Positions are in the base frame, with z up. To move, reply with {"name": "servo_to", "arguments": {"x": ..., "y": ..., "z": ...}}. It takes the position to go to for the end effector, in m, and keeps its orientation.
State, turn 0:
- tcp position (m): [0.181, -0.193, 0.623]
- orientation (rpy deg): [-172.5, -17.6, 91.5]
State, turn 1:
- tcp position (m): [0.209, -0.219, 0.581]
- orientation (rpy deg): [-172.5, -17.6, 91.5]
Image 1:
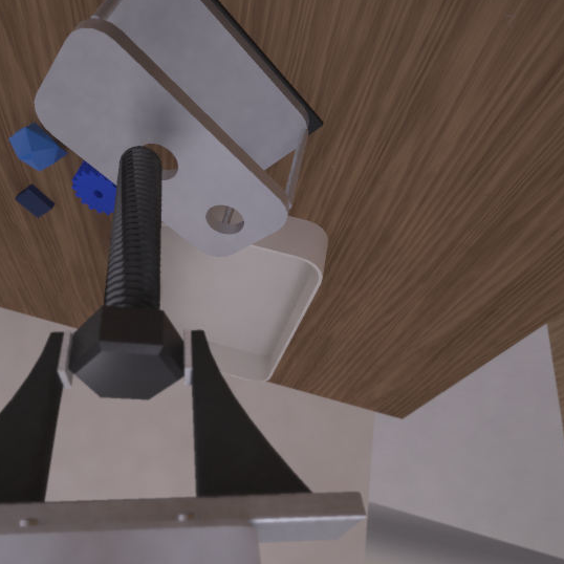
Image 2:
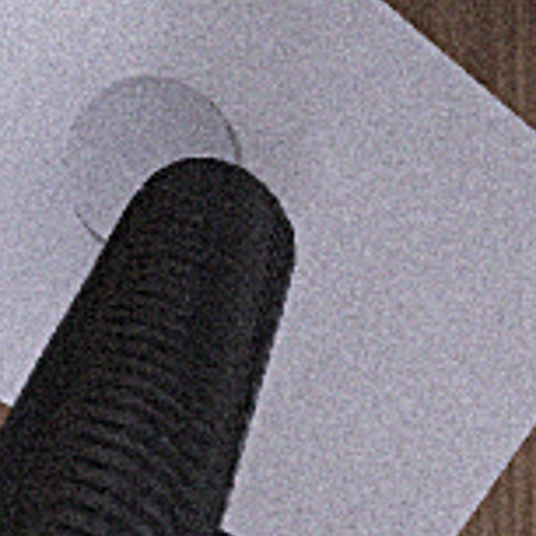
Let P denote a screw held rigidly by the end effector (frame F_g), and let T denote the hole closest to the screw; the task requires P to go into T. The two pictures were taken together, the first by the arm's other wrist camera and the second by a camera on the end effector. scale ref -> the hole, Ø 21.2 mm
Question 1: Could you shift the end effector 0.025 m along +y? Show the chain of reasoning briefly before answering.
Now at [0.209, -0.219, 0.581]
Move by [0.000, 0.025, 0.000]
x: 0.209 + 0.000 = 0.209
y: -0.219 + 0.025 = -0.194
z: 0.581 + 0.000 = 0.581
So: {"name": "servo_to", "arguments": {"x": 0.209, "y": -0.194, "z": 0.581}}
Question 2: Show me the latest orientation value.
[-172.5, -17.6, 91.5]
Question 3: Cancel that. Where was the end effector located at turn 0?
[0.181, -0.193, 0.623]
